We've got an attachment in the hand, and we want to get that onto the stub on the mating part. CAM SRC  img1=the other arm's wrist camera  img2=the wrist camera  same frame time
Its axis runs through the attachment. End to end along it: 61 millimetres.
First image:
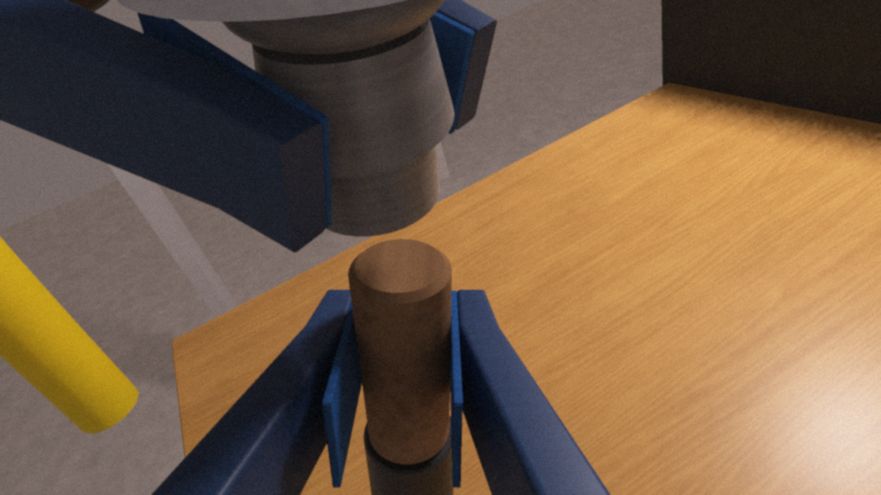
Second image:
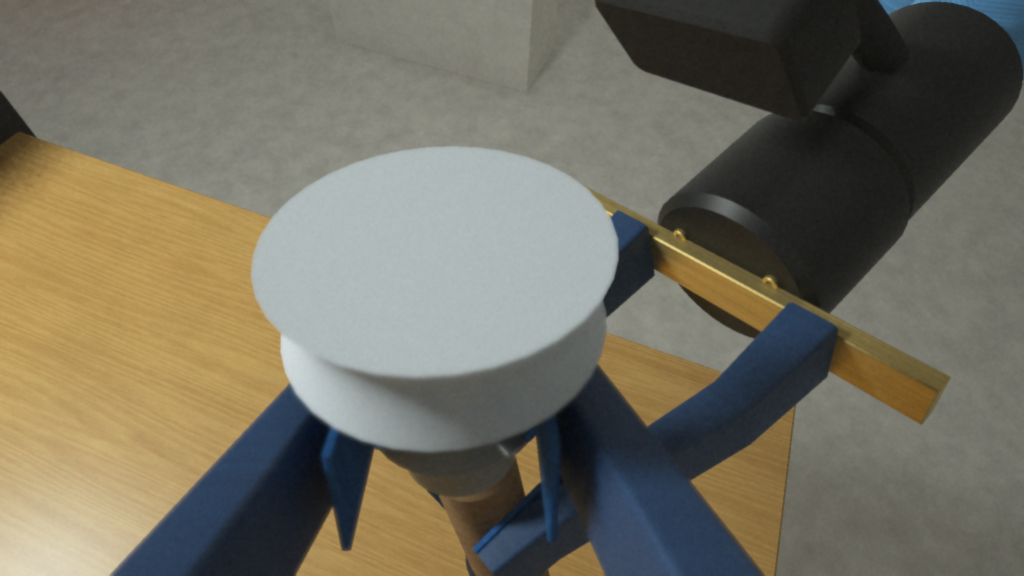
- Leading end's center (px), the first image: (374, 195)
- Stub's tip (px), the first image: (399, 263)
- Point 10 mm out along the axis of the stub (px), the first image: (397, 224)
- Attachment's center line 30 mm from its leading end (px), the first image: (345, 45)
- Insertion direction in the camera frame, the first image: [0.00, 0.82, 0.57]
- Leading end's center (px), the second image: (460, 444)
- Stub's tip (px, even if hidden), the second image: (471, 457)
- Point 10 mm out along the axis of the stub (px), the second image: (463, 435)
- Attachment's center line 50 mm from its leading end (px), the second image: (443, 284)
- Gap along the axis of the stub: 0.015 m
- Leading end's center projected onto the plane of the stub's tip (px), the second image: (471, 477)
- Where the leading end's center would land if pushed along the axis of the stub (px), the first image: (379, 255)
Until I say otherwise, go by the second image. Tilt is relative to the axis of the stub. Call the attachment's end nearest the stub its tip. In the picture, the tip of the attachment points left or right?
left
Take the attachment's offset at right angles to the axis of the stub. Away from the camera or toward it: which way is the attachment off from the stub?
toward
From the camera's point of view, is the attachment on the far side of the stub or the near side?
The near side
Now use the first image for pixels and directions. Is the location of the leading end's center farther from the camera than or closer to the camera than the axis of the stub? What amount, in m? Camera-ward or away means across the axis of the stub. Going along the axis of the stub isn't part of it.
Farther, 0.004 m
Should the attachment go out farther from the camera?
No
